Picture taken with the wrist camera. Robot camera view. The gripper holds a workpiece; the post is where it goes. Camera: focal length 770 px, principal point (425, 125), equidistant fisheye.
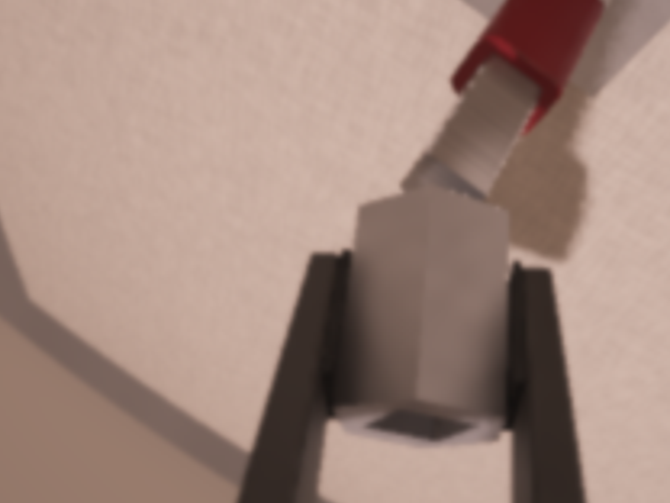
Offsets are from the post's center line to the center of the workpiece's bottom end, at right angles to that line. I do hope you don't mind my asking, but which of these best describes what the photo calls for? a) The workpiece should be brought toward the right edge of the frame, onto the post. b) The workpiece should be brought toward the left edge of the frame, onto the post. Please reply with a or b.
b
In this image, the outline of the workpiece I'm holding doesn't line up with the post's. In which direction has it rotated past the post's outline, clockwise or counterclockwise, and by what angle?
Clockwise, 4°.
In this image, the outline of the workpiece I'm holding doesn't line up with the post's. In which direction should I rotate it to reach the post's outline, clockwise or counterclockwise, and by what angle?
Counterclockwise, 4°.
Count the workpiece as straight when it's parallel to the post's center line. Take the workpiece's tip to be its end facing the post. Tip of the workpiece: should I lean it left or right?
Right.
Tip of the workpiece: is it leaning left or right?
Left.
